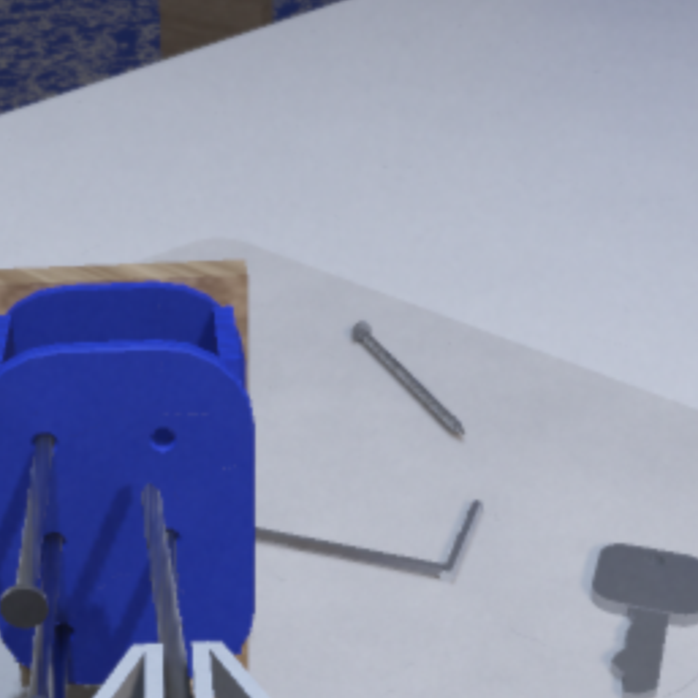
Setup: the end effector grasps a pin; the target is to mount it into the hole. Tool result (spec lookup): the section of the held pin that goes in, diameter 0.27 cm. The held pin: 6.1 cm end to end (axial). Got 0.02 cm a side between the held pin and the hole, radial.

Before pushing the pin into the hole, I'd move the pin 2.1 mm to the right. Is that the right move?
Not yet. Tilt the pin's back end 3° to the left and 8° away from the viewer, pivoting on its tip. Then make that move, and guide it straight in.

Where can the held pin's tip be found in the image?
[148, 483]

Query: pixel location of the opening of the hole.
[163, 439]

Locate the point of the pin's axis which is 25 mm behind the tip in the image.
[160, 565]

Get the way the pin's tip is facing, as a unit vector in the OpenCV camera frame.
[-0.06, -0.42, 0.91]

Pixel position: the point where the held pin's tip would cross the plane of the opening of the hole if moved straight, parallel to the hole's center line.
[148, 441]

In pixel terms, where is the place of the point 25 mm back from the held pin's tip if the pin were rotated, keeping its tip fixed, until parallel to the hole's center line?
[149, 589]
